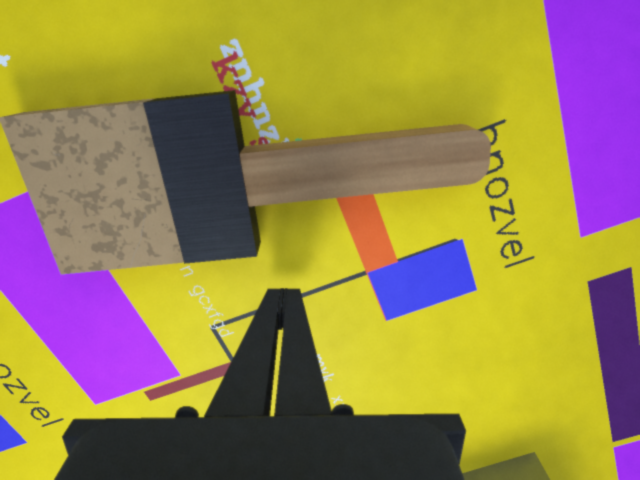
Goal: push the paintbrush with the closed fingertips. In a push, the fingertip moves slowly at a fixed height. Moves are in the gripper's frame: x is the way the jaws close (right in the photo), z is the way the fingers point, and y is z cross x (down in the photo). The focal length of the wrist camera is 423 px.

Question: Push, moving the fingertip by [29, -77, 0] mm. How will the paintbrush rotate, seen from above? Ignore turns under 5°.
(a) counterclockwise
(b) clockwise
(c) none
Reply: a
